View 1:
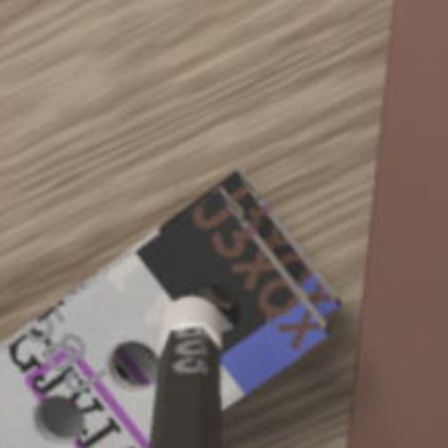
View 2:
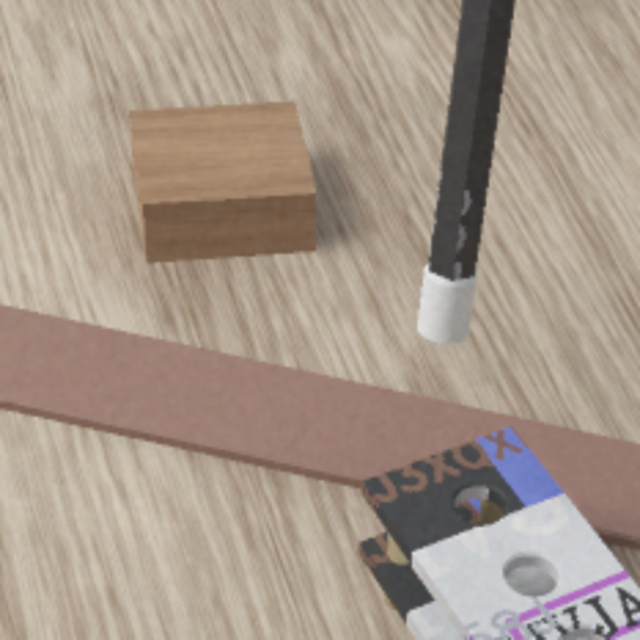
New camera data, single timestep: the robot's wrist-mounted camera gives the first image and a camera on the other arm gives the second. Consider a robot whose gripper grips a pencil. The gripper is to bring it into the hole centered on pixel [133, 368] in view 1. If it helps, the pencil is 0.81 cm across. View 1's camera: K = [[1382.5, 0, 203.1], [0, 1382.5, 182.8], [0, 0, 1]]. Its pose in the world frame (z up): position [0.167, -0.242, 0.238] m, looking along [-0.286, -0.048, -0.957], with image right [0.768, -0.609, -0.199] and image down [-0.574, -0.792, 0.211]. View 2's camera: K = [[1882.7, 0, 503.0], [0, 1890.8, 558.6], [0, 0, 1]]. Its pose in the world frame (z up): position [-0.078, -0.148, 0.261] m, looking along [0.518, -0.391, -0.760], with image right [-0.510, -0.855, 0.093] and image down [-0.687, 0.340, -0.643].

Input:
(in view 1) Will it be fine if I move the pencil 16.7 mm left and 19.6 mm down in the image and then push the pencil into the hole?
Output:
No. Tilt the pencil's rear end 11° left, pivoting on its leading end. Then make that move, and guide it straight in.
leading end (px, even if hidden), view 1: (191, 322)
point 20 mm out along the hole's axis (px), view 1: (101, 413)
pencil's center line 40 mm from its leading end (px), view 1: (184, 445)
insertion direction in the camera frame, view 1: [0.20, -0.21, 0.96]
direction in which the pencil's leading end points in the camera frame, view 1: [0.01, -0.24, 0.97]
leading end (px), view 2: (442, 335)
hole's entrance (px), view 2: (532, 573)
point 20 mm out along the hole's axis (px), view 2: (546, 490)
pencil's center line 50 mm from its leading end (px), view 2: (484, 27)
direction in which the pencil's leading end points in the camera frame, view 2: [-0.14, 0.77, 0.62]
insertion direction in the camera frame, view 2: [-0.09, 0.64, 0.76]
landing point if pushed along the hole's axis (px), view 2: (429, 479)
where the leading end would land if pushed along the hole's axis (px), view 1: (234, 258)
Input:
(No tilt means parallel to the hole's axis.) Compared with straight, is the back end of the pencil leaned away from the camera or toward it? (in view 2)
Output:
Away from the camera
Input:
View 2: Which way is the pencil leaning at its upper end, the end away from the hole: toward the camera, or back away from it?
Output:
Back away from it
